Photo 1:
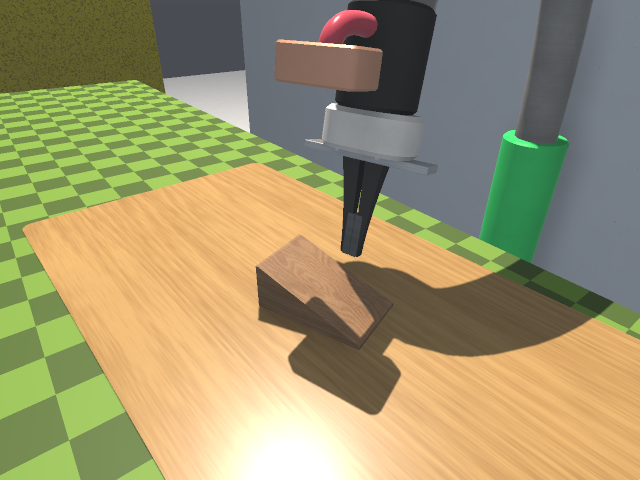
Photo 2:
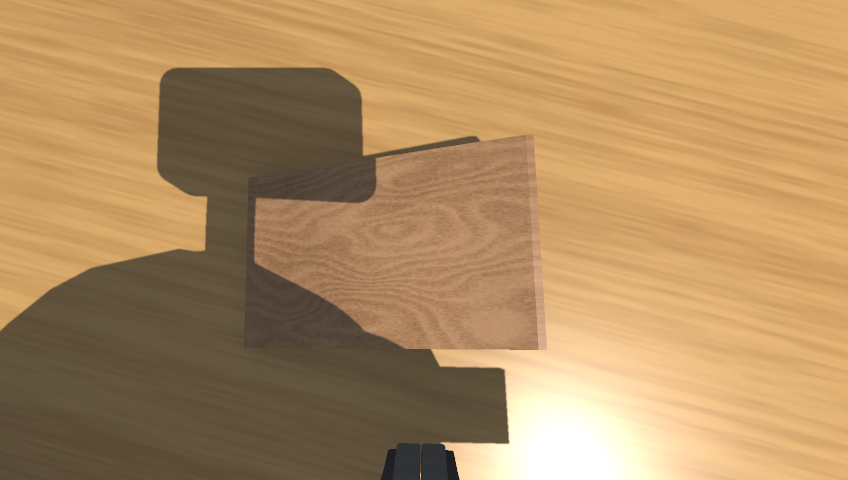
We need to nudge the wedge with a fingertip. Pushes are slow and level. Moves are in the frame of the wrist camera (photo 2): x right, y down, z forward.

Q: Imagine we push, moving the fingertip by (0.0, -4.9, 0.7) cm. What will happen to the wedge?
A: It slides along with almost no turn.

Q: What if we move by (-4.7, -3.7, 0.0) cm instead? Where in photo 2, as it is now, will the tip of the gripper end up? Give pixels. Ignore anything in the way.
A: (251, 323)
